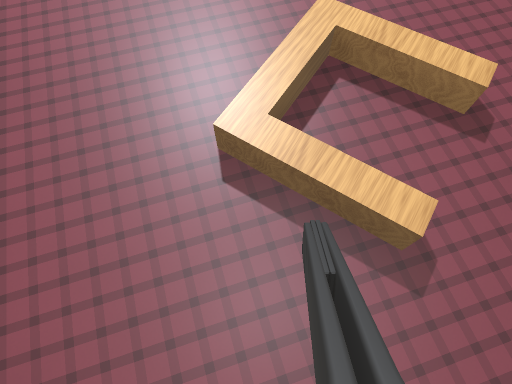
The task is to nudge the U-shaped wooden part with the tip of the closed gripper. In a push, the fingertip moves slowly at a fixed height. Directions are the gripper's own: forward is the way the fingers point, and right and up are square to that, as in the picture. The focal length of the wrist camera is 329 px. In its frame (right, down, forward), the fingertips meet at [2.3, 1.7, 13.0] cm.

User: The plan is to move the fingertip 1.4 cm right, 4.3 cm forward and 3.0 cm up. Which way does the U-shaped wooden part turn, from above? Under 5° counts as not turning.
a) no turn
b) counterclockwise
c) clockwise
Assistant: a

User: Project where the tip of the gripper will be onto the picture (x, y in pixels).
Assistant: [333, 125]

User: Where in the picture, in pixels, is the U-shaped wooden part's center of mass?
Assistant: [337, 97]
